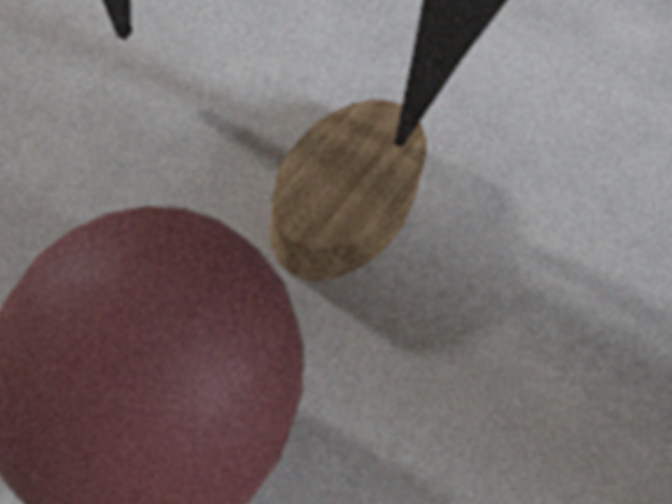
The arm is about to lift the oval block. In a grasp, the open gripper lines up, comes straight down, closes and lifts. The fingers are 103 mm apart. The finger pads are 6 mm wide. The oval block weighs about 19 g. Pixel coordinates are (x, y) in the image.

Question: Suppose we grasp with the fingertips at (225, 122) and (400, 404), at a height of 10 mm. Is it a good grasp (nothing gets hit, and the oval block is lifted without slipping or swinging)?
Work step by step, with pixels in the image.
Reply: Way in: clear.
The fingers overlap it by 5 mm from their tips.
They meet a corner or a slope.
That's too steep for friction to hold.
Answer: No
